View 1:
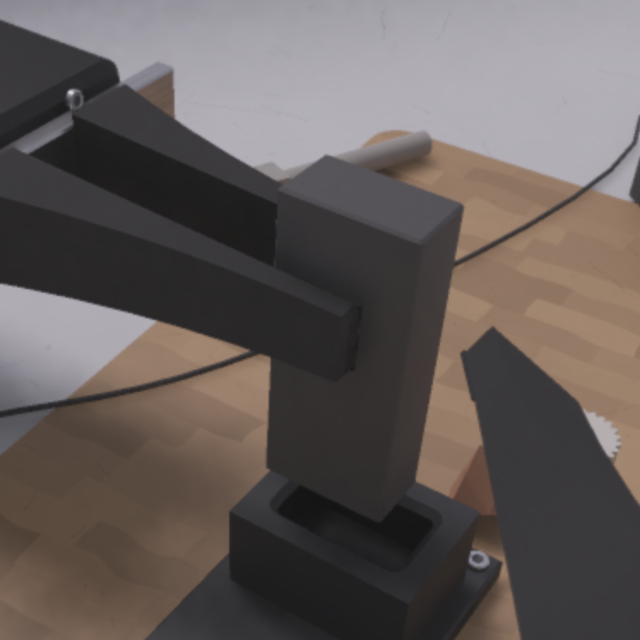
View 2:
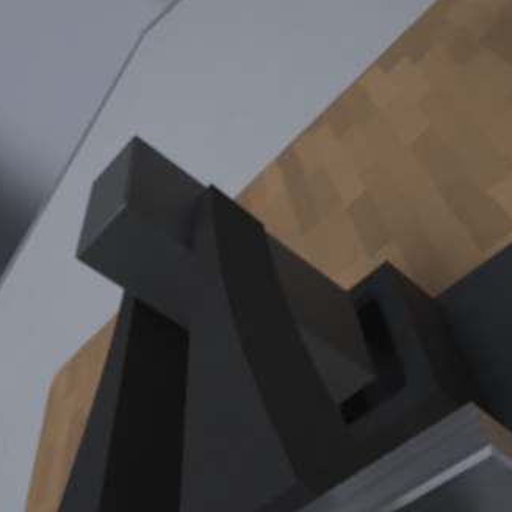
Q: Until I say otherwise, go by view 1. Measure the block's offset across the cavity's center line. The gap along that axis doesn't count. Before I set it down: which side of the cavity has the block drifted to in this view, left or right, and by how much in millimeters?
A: Left, 4.8 millimeters

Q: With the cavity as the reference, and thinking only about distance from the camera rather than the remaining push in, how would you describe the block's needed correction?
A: Closer to the camera
